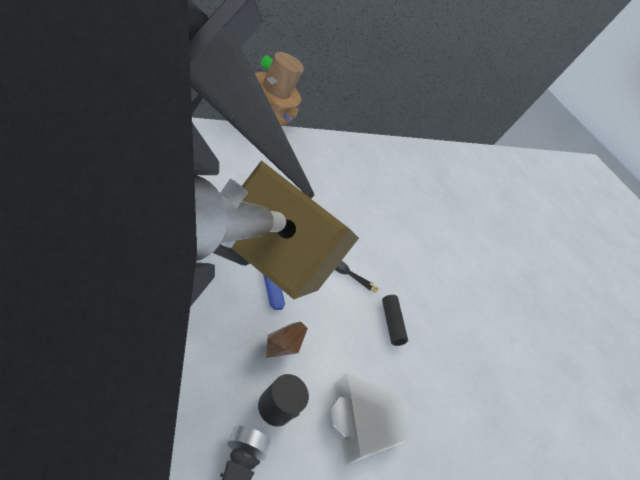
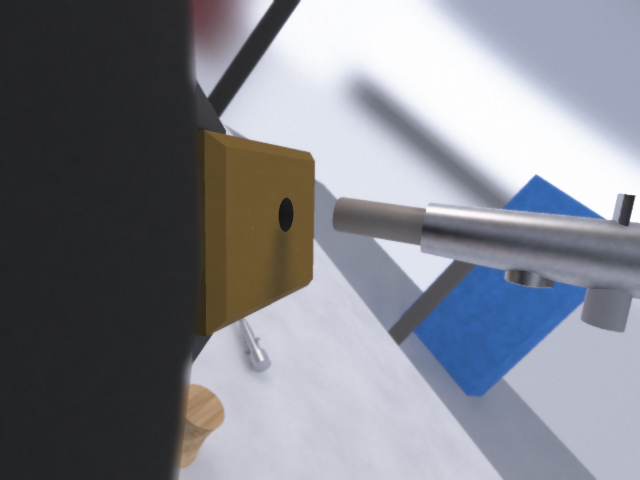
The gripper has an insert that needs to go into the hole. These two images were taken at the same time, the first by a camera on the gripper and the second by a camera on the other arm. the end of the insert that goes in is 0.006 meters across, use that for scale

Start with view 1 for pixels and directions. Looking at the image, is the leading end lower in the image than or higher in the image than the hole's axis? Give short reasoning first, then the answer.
Leading end at [276, 221], hole at [286, 229]
Gap along the axis ≈ 10.5 mm
Pushed straight in, it lands at [284, 224]
Its miss has a component of 4.1 px toward the top of the picture
Scale that way ≈ 3.13 px/mm
Offset = 4.1 / 3.13 = 1.3 mm
So: Higher
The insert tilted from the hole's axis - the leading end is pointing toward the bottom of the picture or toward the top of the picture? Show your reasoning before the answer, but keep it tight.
Leading end at [276, 221]
30 mm back along its center line: [236, 220]
If it were straight, that would be at [243, 209]
The difference has a component of 10.9 px toward the bottom of the picture
At about 4.35 px/mm, that's 10.9 / 4.35 = 2.5 mm
Its back end leans asin(2.5 / 30) = 5° that way, so its leading end points toward the top of the picture
So: Up
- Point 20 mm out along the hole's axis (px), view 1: [270, 223]
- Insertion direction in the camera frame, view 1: [0.15, 0.06, 0.99]
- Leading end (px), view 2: [338, 214]
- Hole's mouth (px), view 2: [286, 214]
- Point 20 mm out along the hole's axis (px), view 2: [395, 219]
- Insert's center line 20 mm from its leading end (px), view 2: [460, 232]
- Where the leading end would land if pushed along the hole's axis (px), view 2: [283, 211]
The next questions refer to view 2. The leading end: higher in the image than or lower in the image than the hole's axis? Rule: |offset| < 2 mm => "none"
none
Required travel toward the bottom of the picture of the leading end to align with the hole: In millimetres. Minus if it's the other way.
0.5
